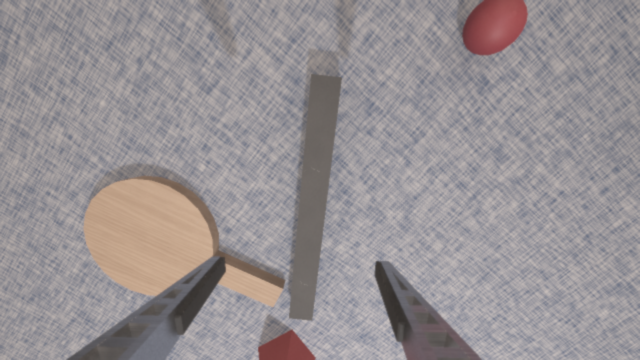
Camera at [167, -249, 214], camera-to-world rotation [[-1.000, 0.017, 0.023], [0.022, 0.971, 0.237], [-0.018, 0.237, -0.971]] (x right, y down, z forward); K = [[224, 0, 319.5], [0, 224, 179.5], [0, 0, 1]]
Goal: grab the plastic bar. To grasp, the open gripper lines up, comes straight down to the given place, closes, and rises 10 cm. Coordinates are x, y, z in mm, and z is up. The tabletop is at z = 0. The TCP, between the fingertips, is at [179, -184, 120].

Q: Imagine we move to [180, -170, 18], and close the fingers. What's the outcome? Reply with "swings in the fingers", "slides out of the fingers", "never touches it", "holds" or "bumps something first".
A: holds
